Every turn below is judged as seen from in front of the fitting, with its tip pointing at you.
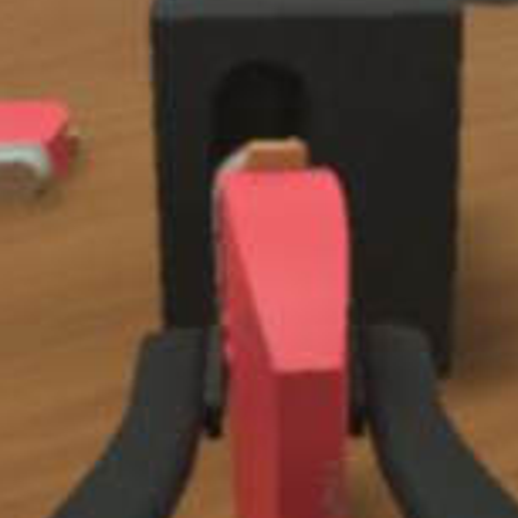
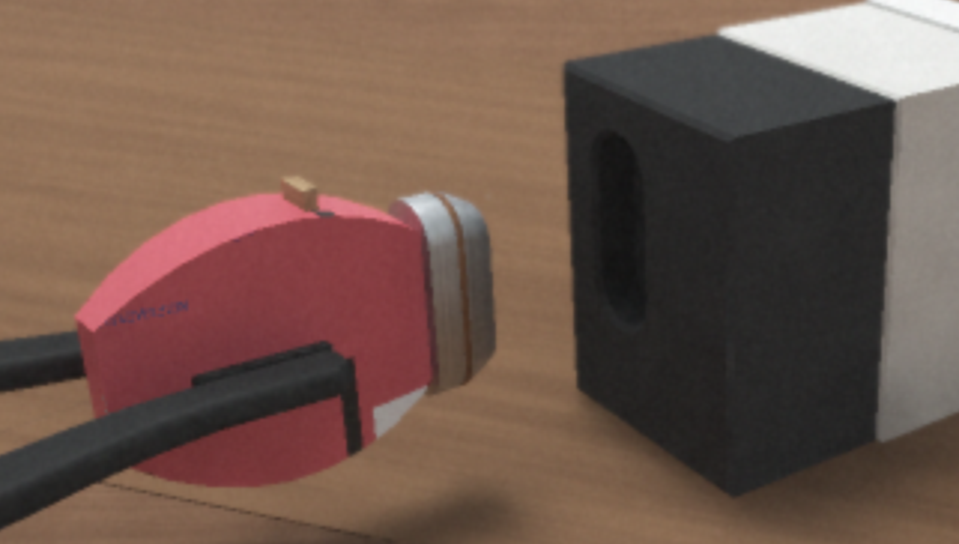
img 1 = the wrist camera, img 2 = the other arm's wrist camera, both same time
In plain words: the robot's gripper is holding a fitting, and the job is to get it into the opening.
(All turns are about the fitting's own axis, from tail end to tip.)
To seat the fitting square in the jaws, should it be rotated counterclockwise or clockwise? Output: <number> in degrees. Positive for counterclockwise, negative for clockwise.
0
